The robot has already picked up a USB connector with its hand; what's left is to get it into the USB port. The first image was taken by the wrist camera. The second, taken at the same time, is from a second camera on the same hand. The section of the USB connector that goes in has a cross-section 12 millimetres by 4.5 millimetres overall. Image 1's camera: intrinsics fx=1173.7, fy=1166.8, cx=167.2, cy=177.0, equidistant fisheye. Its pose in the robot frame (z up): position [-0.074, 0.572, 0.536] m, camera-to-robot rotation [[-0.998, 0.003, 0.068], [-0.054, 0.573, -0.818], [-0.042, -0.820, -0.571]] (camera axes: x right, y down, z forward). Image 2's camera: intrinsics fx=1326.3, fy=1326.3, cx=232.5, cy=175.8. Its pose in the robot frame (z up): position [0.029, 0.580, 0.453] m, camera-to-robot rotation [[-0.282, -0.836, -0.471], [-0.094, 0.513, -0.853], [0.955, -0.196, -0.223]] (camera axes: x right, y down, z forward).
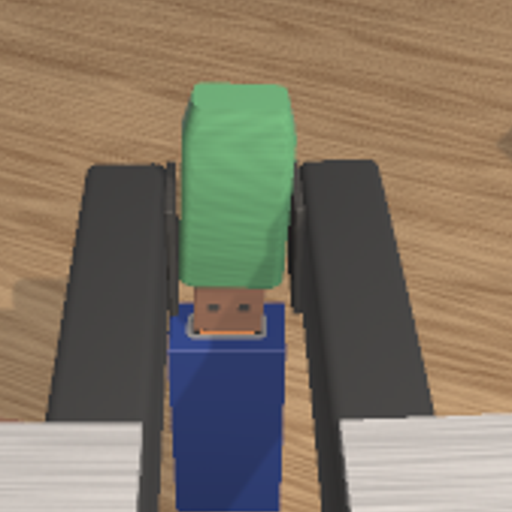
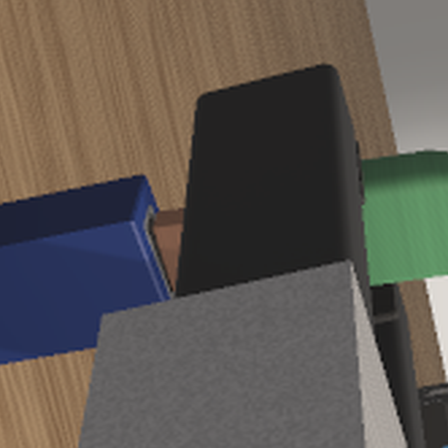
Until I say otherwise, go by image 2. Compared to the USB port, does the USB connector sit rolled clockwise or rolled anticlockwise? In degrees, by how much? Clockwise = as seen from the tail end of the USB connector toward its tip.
2° anticlockwise

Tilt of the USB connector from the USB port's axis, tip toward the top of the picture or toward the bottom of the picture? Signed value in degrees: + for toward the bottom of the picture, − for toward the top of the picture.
-3

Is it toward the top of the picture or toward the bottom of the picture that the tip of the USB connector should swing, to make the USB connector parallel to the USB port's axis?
down

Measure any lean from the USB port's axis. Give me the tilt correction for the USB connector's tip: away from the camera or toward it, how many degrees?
Away from the camera, 2°

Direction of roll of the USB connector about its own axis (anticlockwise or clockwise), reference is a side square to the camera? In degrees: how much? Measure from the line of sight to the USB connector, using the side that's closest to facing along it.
34° anticlockwise
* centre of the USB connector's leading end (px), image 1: (227, 323)
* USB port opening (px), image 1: (227, 325)
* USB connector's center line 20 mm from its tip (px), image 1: (232, 234)
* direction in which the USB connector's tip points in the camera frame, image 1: [-0.02, 0.82, 0.57]
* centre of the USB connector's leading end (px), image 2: (164, 252)
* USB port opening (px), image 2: (161, 252)
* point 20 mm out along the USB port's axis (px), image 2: (290, 227)
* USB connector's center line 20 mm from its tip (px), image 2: (295, 233)
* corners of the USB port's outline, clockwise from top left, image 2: (150, 210), (175, 276), (171, 294), (146, 228)
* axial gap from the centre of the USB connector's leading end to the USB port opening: 0.5 mm
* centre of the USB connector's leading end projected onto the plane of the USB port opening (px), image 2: (161, 252)
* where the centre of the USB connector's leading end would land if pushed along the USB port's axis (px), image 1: (227, 325)

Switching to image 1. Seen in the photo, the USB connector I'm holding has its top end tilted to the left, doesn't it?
No

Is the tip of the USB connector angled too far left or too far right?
Too far left
